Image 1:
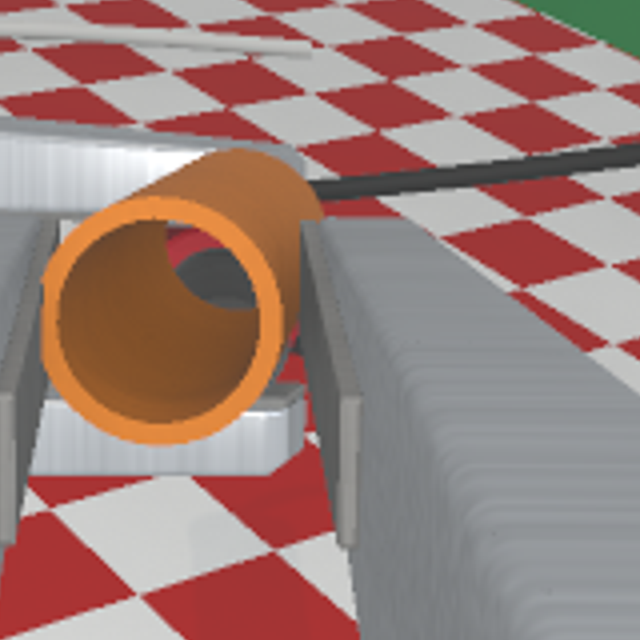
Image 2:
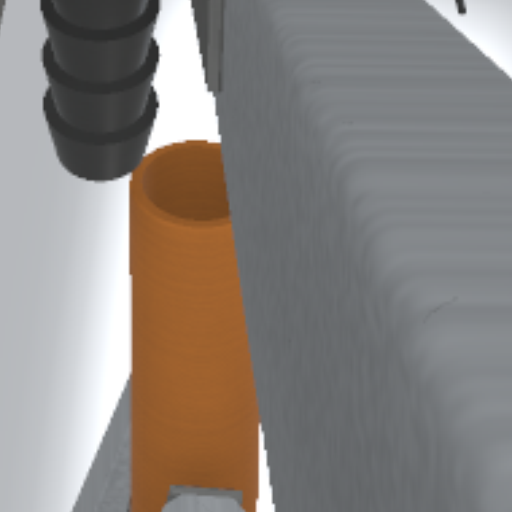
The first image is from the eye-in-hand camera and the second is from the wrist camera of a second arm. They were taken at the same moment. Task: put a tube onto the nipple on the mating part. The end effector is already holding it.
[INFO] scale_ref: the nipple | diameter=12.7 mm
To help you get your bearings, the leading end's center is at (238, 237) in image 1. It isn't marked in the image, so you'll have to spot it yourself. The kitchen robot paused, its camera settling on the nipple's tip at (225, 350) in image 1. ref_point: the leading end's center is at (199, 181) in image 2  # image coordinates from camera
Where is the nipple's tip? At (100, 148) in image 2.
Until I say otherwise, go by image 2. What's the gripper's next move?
Swing the tube's back end 7 deg away from the camera, pivoting on its leading end. Shift the tube 11.2 mm left and 1.4 mm towards the camera. Then guide it straight on.
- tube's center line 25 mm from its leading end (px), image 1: (206, 269)
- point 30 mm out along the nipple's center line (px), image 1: (233, 415)
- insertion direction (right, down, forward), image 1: [0.00, -0.02, 1.00]
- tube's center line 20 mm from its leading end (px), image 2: (197, 321)
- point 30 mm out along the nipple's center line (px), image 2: (101, 335)
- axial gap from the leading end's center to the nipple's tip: 6.0 mm
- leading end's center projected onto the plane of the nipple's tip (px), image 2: (200, 142)
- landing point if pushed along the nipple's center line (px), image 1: (236, 229)
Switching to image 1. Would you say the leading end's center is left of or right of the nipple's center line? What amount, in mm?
1.0 mm right
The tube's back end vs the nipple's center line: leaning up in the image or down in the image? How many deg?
1 deg up
